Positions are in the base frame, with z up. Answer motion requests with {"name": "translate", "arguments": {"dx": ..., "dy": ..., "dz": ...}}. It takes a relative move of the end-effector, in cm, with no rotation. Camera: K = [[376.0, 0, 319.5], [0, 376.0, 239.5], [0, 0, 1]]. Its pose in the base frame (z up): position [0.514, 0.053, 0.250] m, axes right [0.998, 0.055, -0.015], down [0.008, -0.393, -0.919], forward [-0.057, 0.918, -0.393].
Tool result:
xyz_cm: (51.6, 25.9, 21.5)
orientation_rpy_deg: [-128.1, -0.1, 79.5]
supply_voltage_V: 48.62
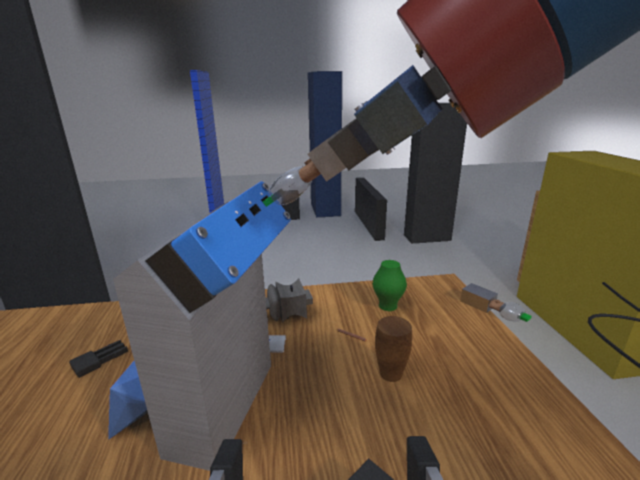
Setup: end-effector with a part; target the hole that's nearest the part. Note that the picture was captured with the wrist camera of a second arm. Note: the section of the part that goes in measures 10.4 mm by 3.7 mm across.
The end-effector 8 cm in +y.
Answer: {"name": "translate", "arguments": {"dx": 0.0, "dy": 8.0, "dz": 0.0}}
